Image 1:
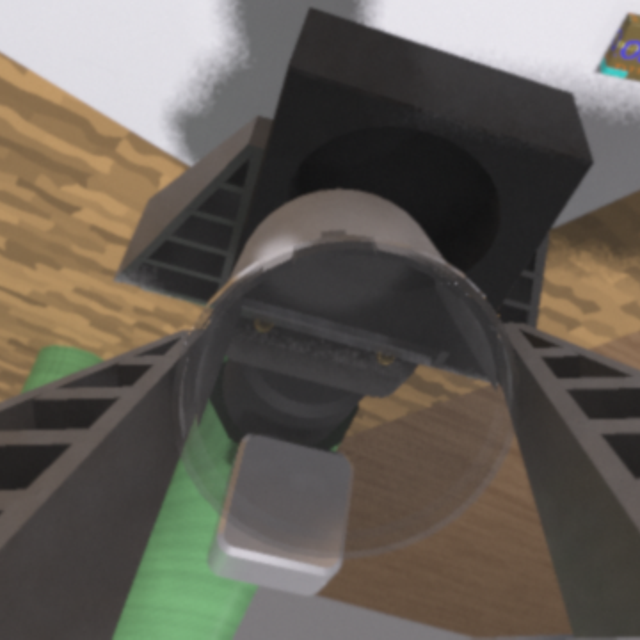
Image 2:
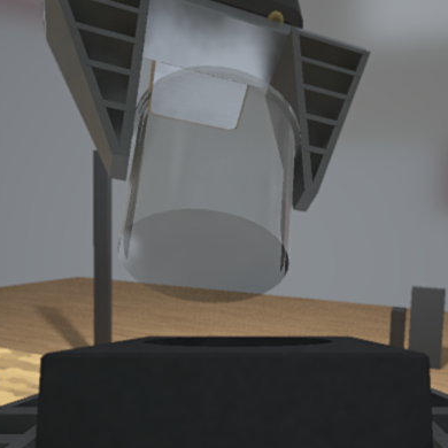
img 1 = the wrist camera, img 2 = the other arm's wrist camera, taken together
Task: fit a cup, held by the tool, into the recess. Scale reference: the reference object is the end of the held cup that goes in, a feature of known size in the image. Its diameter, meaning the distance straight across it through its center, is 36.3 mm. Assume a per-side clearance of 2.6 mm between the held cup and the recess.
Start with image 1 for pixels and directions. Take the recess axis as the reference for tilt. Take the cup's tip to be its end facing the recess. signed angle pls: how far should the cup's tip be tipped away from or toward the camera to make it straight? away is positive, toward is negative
-25°
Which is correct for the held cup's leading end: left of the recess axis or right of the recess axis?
left
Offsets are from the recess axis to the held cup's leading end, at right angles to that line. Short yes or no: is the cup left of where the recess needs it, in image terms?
Yes
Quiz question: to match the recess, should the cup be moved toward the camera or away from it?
Toward it
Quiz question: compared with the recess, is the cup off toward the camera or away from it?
Away from it
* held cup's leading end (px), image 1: [338, 288]
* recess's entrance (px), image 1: [392, 216]
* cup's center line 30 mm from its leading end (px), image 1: [346, 374]
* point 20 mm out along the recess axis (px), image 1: [385, 293]
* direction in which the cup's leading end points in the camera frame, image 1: [-0.08, -0.20, 0.98]
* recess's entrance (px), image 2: [238, 340]
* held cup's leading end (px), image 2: [204, 263]
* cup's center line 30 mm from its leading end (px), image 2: [215, 163]
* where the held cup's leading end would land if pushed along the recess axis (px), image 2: [203, 342]
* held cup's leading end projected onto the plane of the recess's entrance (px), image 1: [348, 226]
